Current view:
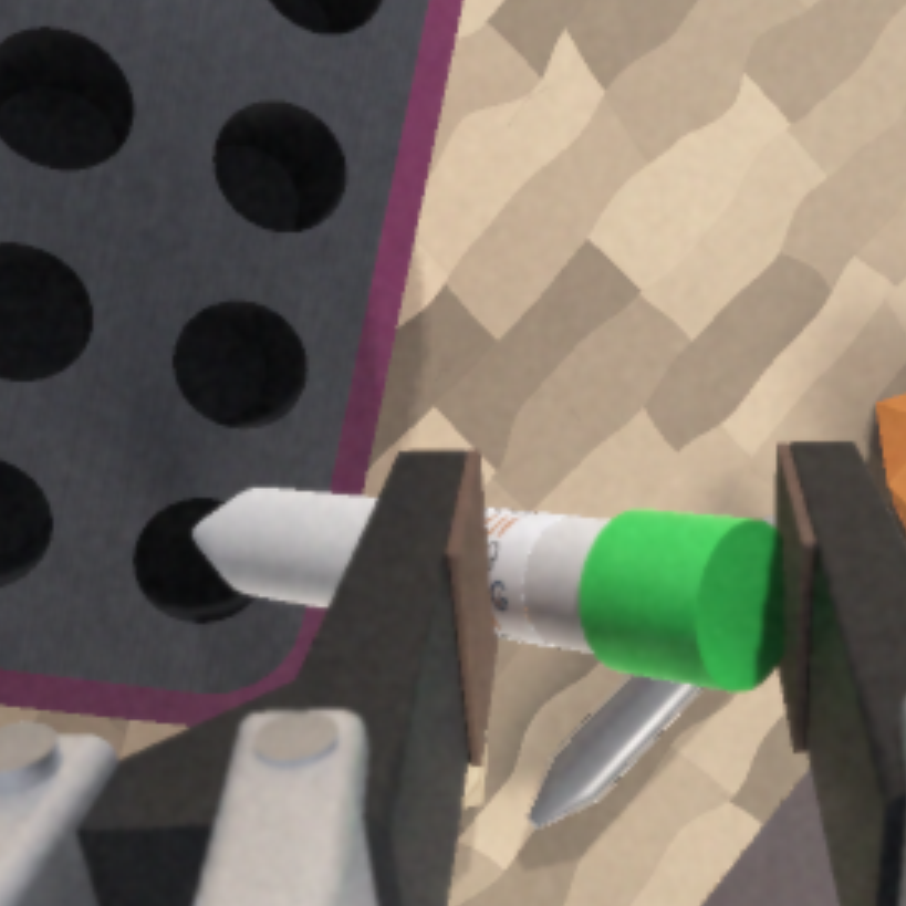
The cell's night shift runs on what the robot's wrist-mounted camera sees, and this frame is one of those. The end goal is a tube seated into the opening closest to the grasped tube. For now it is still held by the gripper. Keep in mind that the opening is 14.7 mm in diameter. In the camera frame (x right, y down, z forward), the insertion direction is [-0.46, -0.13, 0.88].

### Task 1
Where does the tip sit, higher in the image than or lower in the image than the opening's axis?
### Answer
higher
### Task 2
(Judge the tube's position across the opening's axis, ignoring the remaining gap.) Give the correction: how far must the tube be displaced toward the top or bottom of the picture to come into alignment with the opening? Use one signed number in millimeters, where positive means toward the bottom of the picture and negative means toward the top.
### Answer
+3.5 mm
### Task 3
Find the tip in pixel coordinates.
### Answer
[204, 534]
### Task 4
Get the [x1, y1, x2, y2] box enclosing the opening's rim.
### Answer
[133, 498, 268, 623]
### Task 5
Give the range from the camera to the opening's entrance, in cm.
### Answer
17.1 cm
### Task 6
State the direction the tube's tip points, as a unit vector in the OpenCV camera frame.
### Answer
[-0.81, -0.10, 0.57]
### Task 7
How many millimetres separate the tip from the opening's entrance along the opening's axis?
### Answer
Hard to tell when looking along the axis: about 0 to 12 mm. A side view would settle it.
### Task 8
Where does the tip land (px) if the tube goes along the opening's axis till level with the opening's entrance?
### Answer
[201, 531]
